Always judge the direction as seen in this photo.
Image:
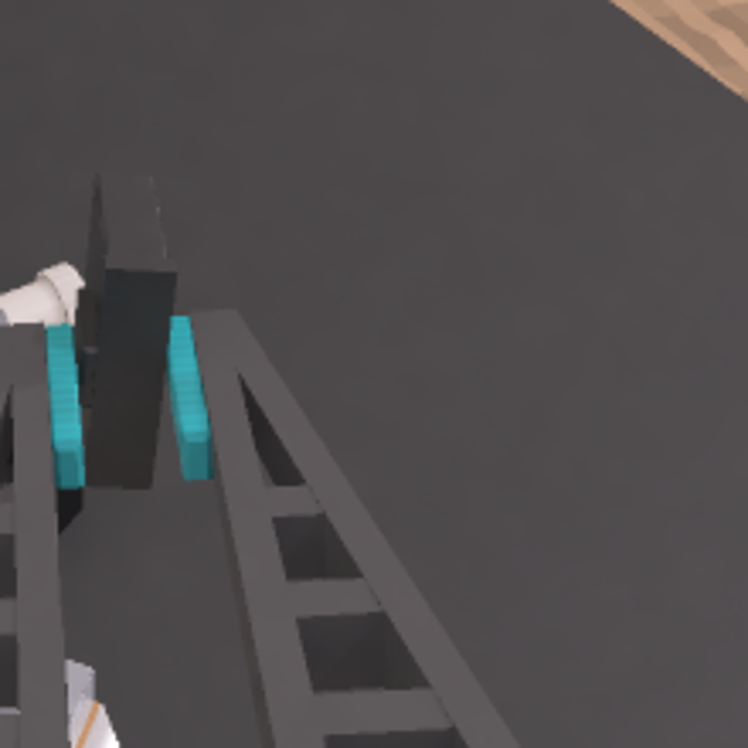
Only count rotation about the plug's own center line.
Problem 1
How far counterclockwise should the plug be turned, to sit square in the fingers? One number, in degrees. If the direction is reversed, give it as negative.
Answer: 8
